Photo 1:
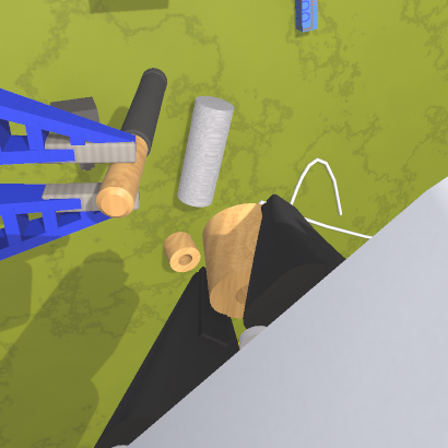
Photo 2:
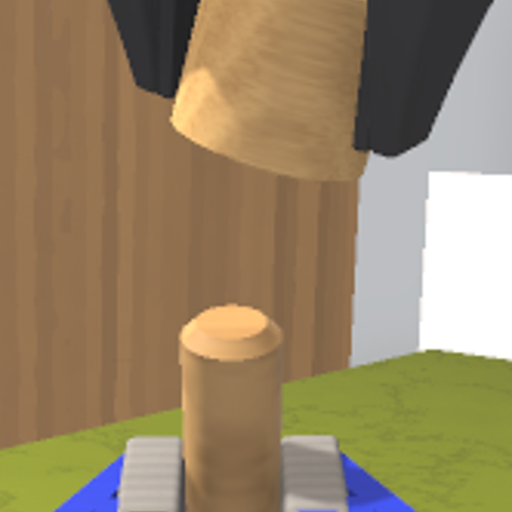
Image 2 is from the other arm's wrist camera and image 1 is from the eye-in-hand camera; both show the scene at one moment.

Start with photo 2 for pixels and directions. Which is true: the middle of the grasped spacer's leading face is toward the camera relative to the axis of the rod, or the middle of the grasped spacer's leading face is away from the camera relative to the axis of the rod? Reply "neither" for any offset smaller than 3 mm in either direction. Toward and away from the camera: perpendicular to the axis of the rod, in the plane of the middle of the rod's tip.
Away
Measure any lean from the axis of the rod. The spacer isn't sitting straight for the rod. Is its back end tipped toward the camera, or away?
Away
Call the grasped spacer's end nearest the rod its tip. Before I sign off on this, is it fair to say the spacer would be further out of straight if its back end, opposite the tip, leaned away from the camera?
Yes
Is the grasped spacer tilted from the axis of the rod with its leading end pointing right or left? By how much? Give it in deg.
15 degrees left
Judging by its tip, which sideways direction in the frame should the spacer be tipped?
Right
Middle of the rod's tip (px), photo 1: (114, 205)
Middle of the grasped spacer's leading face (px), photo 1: (245, 232)
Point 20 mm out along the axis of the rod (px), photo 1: (98, 255)
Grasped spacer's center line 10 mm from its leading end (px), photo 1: (251, 264)
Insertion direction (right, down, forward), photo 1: [-0.10, -0.54, 0.83]
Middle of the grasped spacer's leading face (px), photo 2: (267, 147)
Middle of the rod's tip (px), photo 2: (231, 321)
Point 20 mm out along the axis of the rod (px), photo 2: (229, 97)
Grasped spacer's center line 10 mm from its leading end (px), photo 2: (293, 55)
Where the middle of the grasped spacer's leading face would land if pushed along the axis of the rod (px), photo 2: (267, 186)
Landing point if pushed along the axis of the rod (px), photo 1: (243, 222)
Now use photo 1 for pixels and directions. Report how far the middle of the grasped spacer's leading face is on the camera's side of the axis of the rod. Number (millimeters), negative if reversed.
-2
